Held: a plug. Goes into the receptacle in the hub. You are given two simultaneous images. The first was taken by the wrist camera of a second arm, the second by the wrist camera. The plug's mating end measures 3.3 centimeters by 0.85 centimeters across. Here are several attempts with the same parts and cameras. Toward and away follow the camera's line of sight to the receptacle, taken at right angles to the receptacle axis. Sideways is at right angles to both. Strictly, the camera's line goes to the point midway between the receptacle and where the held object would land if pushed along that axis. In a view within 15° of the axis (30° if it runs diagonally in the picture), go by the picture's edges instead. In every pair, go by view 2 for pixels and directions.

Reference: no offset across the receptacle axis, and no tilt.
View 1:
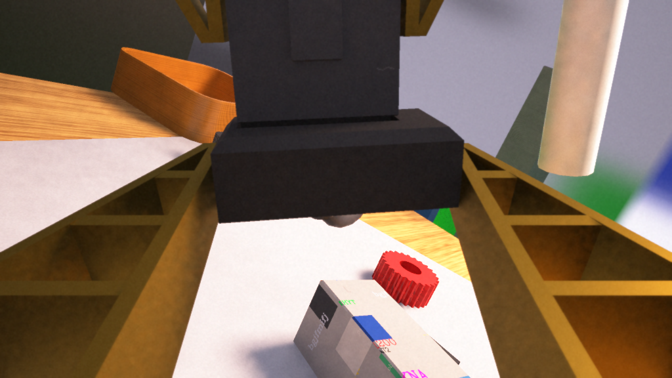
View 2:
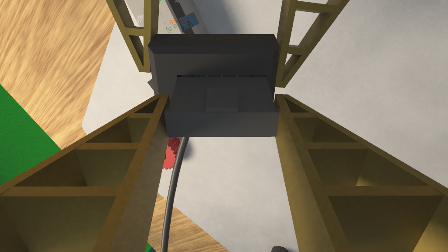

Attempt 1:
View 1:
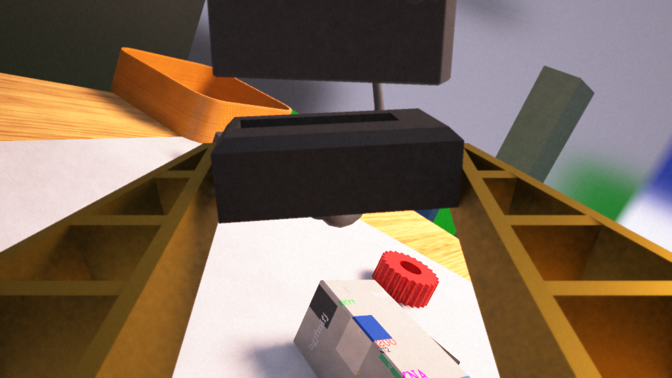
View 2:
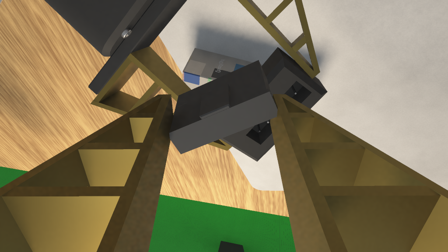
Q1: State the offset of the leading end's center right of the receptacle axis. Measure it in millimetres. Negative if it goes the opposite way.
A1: -19.9
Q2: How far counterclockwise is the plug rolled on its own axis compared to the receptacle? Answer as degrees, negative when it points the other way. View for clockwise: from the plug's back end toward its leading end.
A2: -28
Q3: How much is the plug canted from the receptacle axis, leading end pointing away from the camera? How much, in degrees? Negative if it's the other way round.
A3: -2
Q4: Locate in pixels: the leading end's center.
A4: (222, 87)
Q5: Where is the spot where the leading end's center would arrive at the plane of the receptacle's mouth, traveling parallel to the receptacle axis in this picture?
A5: (222, 75)
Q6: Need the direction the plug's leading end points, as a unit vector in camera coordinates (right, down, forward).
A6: [-0.01, -0.55, 0.83]
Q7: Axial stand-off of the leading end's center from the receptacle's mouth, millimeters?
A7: 11.8 mm

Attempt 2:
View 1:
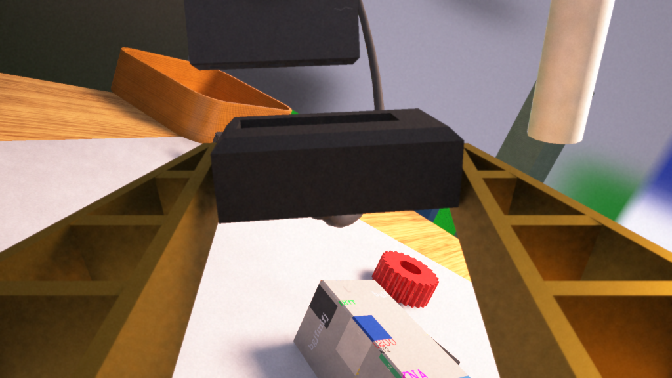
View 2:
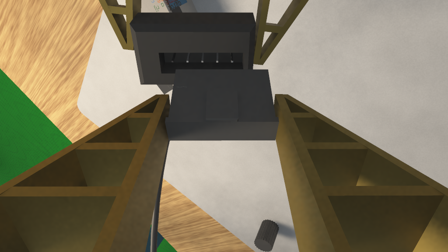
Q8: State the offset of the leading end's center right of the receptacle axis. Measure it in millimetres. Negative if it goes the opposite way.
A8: 7.9
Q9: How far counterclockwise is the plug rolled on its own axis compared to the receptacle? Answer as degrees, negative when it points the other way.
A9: 0
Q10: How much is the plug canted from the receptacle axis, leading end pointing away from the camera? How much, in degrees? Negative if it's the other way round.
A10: -12
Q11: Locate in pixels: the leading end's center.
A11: (221, 78)
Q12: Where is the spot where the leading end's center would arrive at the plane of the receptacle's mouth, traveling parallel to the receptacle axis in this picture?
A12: (221, 64)
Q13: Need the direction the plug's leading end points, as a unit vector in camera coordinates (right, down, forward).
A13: [-0.01, -0.75, 0.66]
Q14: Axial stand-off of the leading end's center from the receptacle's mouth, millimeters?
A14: 11.7 mm

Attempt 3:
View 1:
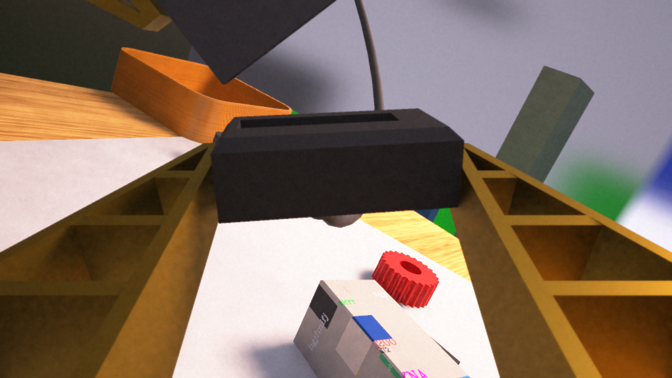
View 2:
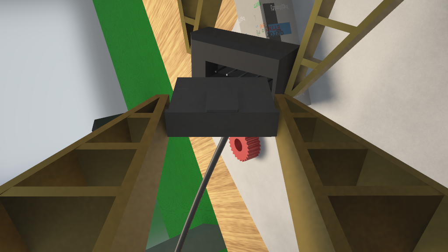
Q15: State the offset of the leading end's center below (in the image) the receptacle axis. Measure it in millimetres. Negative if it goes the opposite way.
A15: -0.2
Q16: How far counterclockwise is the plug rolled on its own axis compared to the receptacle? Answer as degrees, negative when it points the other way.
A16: 1
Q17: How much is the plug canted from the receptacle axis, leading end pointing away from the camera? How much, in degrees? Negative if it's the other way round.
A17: 26
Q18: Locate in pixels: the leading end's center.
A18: (222, 87)
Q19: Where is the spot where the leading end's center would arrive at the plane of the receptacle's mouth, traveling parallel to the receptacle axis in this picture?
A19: (245, 73)
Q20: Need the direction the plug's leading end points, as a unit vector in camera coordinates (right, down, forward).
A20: [-0.01, -0.55, 0.83]
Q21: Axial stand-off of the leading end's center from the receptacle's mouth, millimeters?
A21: 17.9 mm

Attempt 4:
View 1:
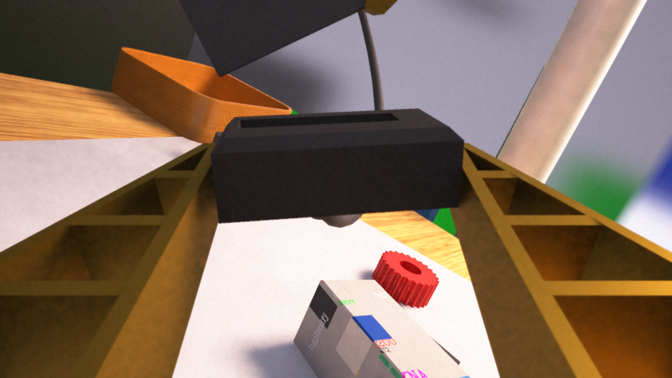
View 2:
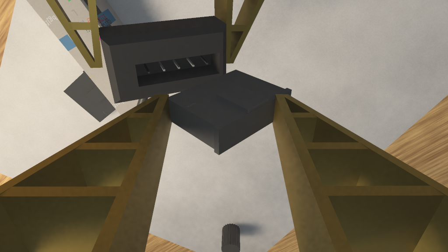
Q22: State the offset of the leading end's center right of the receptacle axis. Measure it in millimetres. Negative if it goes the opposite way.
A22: 4.2
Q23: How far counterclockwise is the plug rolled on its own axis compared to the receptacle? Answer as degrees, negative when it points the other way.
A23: 0
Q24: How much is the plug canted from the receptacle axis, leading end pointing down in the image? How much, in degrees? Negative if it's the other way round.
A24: 0
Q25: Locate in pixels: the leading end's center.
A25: (203, 92)
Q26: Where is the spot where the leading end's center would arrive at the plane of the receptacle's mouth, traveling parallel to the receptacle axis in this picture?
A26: (190, 75)
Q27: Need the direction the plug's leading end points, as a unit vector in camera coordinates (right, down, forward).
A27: [-0.70, -0.39, 0.59]
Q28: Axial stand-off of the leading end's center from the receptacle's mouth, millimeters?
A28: 16.0 mm
